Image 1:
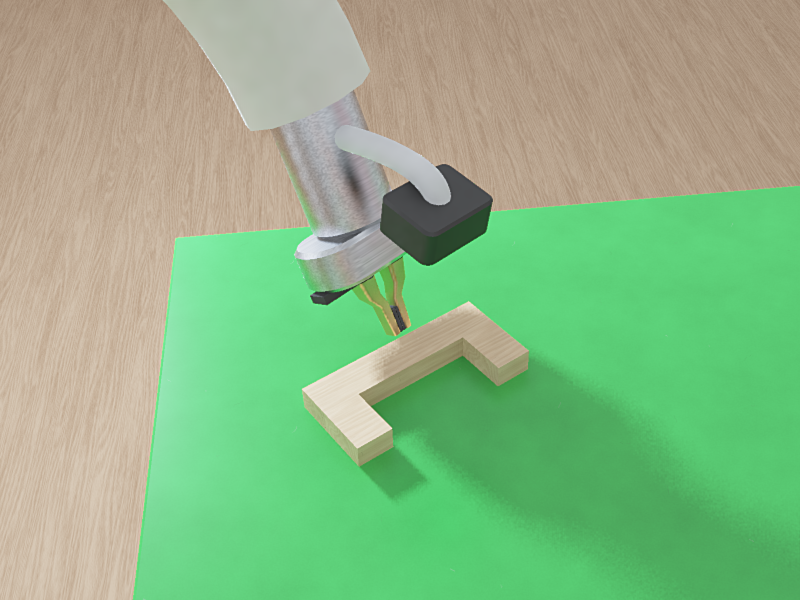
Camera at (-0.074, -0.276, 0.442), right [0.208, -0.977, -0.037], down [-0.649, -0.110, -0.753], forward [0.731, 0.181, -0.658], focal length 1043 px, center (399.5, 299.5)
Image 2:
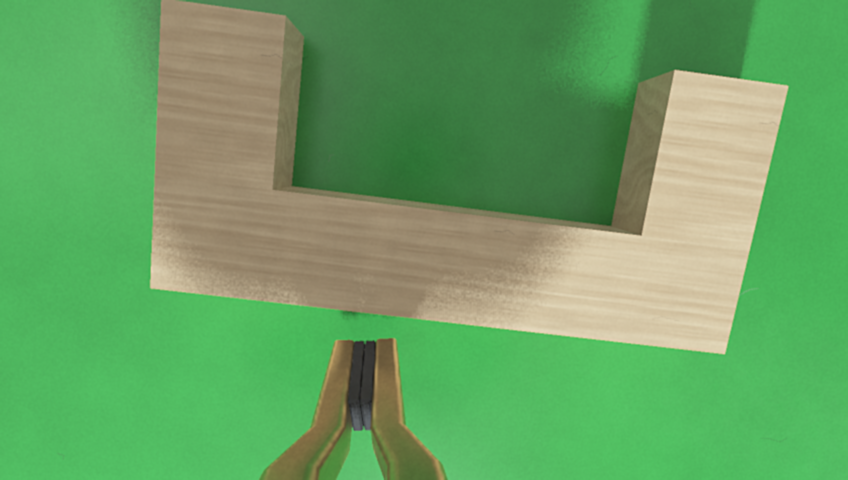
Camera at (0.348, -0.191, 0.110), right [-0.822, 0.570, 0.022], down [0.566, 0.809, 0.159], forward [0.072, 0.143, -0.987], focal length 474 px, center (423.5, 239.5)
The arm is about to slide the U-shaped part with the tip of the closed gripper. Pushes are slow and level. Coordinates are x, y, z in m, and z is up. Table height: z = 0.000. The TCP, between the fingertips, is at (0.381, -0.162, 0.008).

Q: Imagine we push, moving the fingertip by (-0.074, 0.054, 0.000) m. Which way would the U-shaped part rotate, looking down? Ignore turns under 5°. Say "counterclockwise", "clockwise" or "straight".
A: straight
